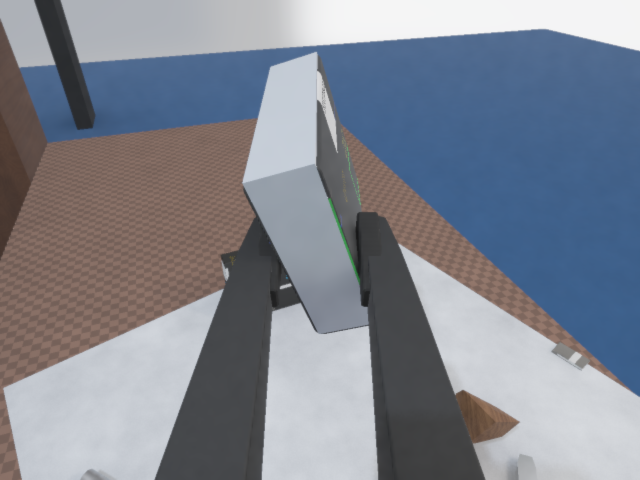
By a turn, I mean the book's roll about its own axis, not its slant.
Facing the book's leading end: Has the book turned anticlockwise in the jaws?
No
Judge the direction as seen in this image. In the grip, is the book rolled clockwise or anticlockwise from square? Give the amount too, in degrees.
17 degrees anticlockwise
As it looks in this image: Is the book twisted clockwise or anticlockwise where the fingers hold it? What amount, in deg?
17 degrees anticlockwise
